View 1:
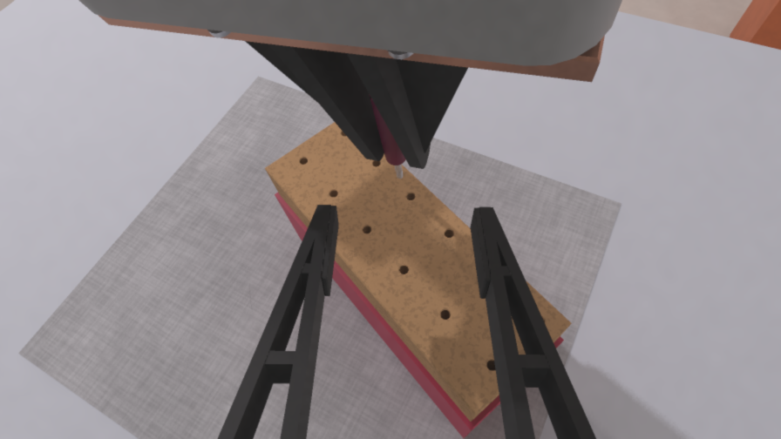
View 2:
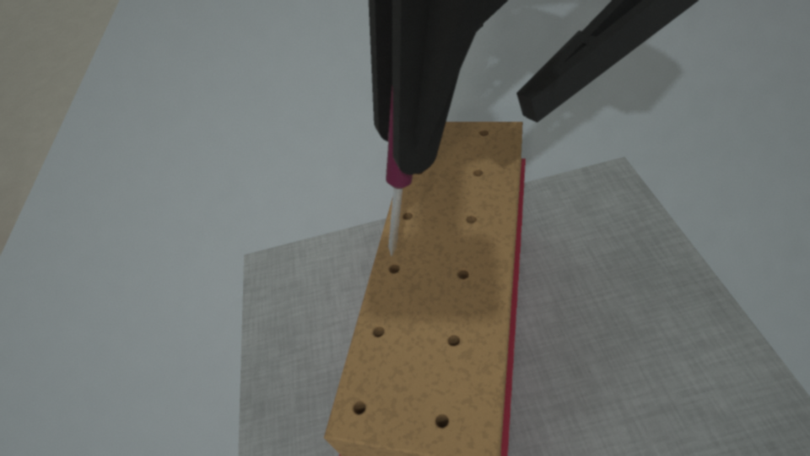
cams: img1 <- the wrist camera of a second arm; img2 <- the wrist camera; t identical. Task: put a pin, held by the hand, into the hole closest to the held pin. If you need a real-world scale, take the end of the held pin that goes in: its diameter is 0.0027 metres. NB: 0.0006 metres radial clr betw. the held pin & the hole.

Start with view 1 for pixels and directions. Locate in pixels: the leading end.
(400, 178)
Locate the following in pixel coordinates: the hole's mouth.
(410, 196)
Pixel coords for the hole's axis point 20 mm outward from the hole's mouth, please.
(408, 169)
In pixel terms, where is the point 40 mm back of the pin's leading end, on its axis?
(394, 144)
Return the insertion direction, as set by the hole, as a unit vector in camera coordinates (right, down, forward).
[0.09, 0.48, 0.87]
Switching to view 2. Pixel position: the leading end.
(391, 256)
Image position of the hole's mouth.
(394, 268)
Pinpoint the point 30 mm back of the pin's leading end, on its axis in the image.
(398, 179)
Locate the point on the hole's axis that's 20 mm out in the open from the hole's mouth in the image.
(383, 233)
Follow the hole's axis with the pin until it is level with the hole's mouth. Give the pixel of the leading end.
(398, 276)
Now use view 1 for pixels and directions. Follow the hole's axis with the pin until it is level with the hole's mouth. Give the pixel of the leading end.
(402, 194)
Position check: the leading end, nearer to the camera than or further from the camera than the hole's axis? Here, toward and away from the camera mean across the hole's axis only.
further
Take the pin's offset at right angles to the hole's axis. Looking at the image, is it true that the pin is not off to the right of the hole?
Yes
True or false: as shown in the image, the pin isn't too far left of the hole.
False
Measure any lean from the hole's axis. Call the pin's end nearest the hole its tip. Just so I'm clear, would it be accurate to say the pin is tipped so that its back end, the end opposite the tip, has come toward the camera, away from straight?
Yes
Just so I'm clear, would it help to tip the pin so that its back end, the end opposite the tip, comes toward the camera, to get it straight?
No
